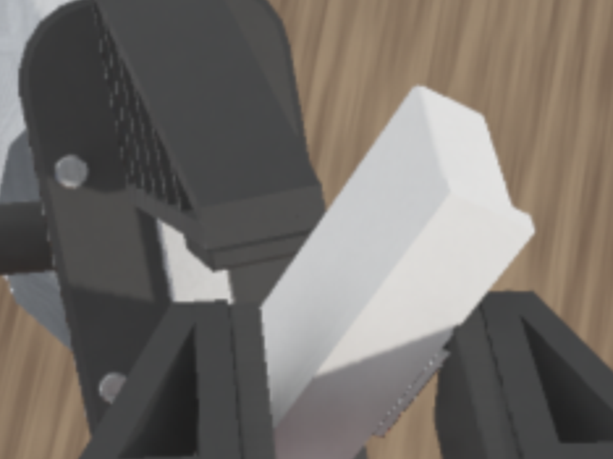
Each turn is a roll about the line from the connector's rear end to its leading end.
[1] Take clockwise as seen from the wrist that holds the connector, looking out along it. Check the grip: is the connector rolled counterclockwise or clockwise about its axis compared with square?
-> clockwise
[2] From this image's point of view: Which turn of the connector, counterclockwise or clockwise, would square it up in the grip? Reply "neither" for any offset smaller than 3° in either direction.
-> counterclockwise
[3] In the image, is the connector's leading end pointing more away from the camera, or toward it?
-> away
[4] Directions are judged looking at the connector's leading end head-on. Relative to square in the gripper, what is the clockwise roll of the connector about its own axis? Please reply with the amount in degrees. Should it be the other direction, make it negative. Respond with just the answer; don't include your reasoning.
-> -29
